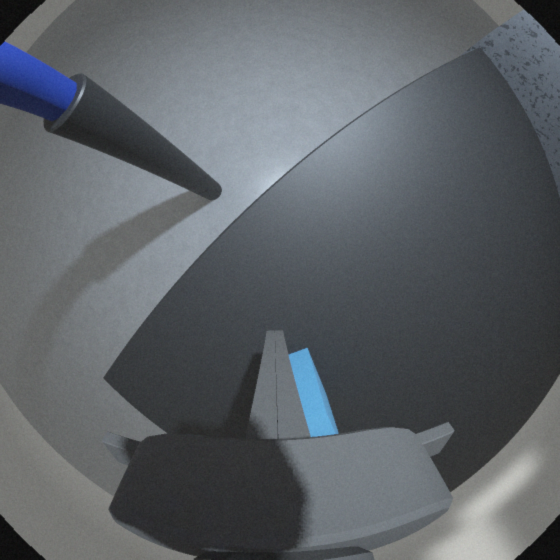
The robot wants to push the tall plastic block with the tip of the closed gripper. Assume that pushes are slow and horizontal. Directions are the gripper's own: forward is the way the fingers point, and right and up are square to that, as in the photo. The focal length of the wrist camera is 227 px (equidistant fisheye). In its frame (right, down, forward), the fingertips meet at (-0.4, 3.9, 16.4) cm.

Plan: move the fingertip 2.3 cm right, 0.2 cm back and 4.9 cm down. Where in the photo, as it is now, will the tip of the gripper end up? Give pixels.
(303, 383)

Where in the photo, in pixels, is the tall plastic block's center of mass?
(314, 404)

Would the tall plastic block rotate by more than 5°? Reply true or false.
false
